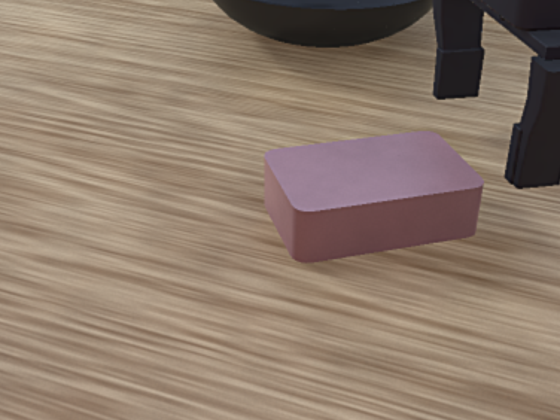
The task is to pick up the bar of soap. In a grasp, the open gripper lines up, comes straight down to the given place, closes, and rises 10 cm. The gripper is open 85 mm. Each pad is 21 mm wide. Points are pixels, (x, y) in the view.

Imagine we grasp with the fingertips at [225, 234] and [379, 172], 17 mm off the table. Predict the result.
A finger hits the bar of soap on the way in.
